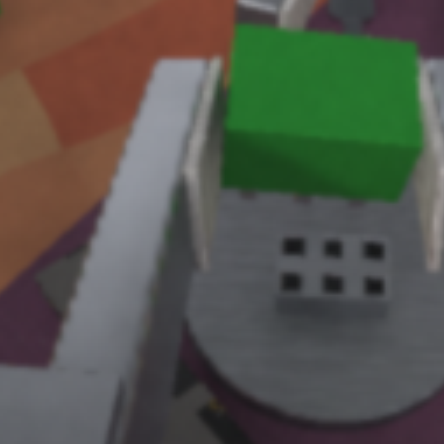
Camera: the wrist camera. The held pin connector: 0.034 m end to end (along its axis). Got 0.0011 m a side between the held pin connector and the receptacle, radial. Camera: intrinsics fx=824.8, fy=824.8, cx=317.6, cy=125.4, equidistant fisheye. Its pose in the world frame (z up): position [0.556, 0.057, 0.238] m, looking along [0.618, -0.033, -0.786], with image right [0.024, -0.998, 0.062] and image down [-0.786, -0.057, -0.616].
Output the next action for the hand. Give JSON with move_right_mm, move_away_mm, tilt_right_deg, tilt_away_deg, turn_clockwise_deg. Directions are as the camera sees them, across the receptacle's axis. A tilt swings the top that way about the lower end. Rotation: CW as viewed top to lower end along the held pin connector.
{"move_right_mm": 10.9, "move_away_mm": 11.1, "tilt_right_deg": -6, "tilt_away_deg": 4, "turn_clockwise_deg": 1}
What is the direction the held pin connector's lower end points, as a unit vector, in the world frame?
[0.07, 0.09, -0.99]
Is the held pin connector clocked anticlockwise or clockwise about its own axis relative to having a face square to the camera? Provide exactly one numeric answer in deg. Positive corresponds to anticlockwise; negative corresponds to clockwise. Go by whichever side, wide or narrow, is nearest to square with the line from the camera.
12
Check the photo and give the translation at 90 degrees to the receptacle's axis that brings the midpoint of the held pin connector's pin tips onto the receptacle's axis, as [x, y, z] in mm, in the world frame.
[10.1, -11.8, 0.0]
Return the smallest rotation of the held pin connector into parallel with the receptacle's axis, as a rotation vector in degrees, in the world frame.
[-5, 4, 0]
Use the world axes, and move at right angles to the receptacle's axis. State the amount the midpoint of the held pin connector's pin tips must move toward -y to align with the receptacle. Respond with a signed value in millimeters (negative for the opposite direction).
11.8
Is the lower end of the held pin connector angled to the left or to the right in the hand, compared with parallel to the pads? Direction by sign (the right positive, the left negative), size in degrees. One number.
-9
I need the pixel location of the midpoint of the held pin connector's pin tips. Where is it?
(302, 173)
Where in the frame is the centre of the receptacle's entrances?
(334, 264)
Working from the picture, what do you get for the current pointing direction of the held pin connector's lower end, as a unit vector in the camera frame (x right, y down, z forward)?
[-0.15, 0.55, 0.82]
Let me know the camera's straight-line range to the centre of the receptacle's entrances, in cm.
24.3 cm
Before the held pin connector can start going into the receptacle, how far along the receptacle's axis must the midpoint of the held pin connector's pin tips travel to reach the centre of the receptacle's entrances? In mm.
60.9 mm
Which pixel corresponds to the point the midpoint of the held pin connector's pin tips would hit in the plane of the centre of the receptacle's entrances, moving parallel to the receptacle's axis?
(292, 293)
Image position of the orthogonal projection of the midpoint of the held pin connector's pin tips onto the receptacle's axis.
(354, 140)
